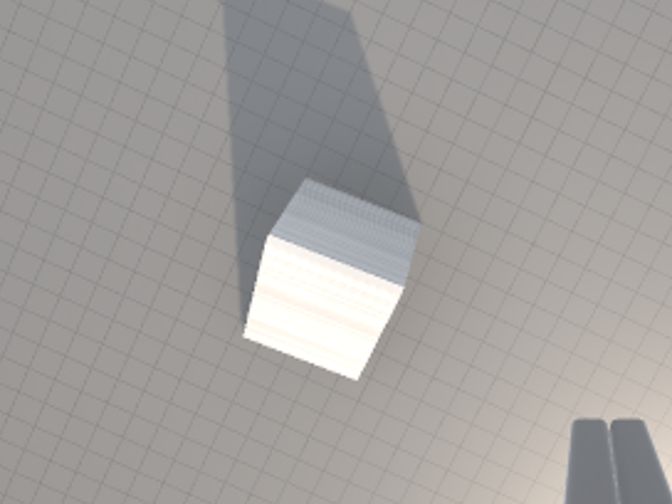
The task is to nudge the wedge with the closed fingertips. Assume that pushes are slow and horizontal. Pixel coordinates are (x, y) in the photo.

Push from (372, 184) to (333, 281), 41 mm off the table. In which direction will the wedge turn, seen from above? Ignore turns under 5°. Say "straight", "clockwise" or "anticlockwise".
straight
